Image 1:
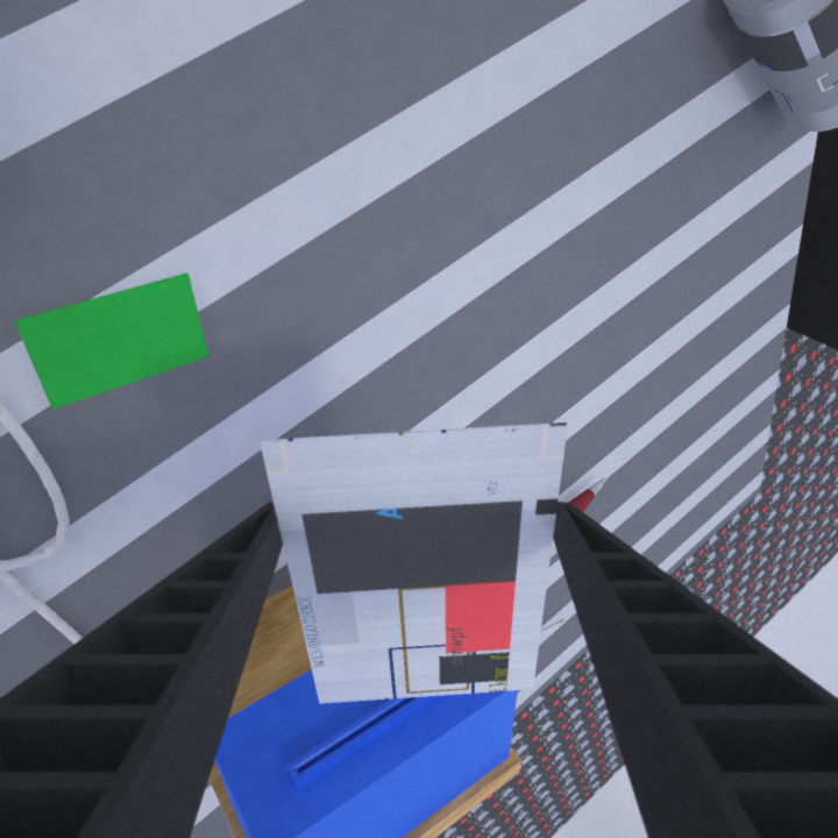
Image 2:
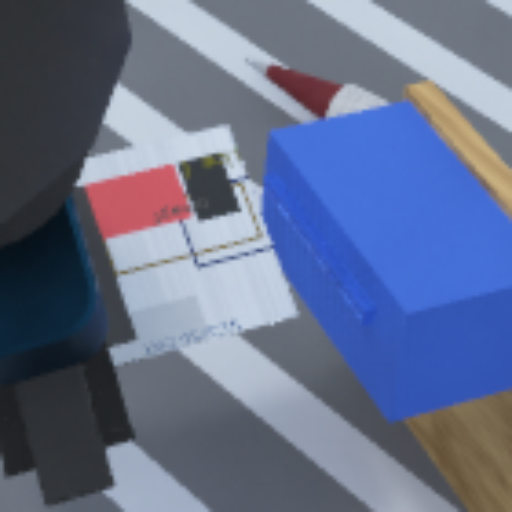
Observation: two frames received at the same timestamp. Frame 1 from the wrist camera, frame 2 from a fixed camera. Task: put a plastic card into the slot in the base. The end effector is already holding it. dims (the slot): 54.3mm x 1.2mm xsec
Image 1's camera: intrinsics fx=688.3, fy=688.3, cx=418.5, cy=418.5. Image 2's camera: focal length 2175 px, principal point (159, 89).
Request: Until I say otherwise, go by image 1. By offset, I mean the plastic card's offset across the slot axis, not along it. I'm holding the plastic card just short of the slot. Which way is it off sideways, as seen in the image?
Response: Right.
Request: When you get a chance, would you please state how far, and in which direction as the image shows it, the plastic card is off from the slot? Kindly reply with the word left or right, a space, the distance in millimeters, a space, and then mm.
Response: right 9.9 mm
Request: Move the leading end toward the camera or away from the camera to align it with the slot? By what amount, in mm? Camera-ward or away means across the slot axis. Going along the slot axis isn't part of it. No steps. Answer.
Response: Away, 3.1 mm
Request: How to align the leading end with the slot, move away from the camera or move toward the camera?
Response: Away
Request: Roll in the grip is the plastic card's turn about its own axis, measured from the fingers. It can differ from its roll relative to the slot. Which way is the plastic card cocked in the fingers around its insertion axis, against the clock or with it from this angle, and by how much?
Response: Against the clock, 3°
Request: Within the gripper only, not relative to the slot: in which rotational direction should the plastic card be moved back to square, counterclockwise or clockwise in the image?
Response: Clockwise
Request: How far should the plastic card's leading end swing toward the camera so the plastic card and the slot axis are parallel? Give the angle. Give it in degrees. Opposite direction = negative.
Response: 1
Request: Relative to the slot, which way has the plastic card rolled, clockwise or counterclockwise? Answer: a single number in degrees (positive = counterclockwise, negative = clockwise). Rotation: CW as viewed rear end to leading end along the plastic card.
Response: -32
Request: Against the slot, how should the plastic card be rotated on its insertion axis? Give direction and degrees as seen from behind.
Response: Anticlockwise 32°
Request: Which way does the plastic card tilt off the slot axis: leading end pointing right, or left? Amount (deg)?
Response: Right, 1°
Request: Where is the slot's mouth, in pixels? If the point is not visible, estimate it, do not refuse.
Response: (389, 710)
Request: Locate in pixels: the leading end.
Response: (426, 695)
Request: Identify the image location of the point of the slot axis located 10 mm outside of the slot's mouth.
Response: (387, 689)
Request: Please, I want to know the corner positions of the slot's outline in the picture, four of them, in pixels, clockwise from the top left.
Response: (300, 765), (465, 658), (467, 662), (302, 769)
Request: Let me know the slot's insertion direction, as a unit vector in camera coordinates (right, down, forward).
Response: [0.01, 0.79, 0.61]
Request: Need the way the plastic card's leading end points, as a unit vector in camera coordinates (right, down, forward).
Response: [0.03, 0.79, 0.62]
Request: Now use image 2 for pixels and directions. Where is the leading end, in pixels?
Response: (262, 219)
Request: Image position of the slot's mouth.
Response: (311, 248)
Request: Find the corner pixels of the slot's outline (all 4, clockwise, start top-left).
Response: (268, 187), (357, 309), (357, 313), (268, 190)
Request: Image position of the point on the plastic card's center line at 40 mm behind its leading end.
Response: (121, 255)
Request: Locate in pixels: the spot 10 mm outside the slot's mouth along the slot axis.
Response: (277, 256)
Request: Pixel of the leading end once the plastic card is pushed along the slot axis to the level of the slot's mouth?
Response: (302, 209)
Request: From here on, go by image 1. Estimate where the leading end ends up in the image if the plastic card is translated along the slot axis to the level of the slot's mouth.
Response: (426, 719)
